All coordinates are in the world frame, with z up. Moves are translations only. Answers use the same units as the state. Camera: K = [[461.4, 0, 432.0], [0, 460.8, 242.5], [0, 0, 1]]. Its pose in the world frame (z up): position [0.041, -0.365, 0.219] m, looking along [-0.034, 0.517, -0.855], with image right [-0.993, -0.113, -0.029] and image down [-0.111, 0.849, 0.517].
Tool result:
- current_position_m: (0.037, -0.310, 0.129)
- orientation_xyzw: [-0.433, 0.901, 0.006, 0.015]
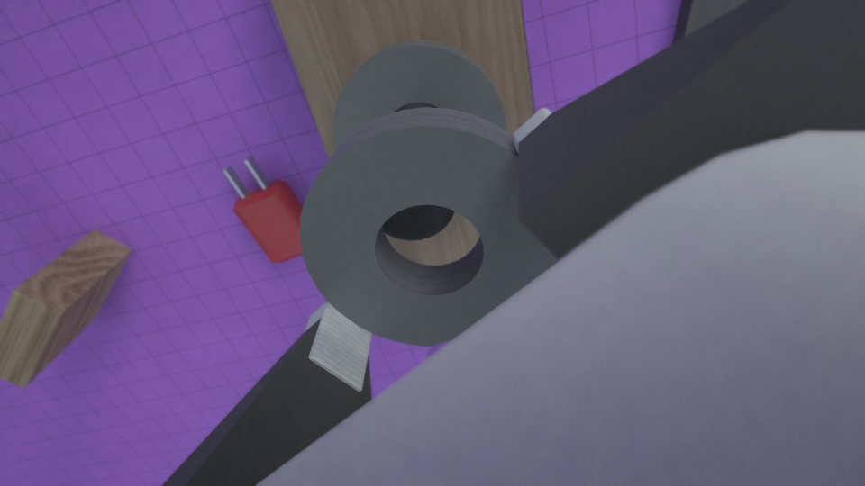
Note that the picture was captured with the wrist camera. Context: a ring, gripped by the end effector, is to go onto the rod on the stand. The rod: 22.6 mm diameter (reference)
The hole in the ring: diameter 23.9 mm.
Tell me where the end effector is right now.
(0.037, -0.310, 0.129)
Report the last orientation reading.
[-0.433, 0.901, 0.006, 0.015]
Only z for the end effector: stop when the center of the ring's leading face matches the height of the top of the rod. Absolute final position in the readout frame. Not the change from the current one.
(0.037, -0.310, 0.128)
